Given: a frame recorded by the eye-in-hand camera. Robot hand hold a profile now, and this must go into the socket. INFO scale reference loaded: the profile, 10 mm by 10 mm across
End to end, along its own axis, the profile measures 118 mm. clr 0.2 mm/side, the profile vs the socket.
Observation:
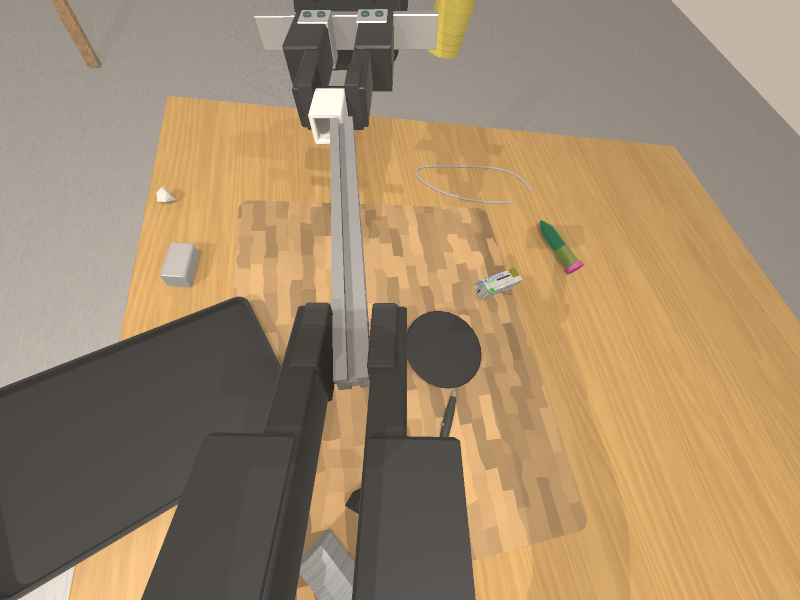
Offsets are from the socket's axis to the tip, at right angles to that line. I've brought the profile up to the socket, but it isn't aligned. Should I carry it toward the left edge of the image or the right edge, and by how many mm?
The left edge, 6.4 mm
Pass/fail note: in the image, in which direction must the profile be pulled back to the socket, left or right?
Left
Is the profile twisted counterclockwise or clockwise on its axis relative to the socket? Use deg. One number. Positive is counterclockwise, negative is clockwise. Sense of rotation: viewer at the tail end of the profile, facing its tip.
0
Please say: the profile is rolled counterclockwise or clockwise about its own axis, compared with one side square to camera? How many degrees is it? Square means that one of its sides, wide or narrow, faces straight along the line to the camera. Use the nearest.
6° counterclockwise
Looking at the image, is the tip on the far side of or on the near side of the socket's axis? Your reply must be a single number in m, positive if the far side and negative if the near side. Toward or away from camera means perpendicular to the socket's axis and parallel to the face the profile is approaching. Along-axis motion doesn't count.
-0.0043
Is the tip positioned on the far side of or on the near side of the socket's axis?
Near side
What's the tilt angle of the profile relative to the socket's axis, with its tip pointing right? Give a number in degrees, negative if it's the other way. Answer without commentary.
-7
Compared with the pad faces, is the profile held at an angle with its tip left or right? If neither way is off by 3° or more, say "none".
Left
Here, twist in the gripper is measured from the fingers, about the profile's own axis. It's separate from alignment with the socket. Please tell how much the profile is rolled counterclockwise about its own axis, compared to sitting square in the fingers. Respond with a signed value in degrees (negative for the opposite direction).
-1
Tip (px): [342, 128]
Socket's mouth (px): [327, 130]
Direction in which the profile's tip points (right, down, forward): [-0.11, -0.86, 0.49]
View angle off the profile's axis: 32°
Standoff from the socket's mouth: 0.0013 m
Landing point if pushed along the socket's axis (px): [343, 126]
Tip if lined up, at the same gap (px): [327, 131]
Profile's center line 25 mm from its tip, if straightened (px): [336, 164]
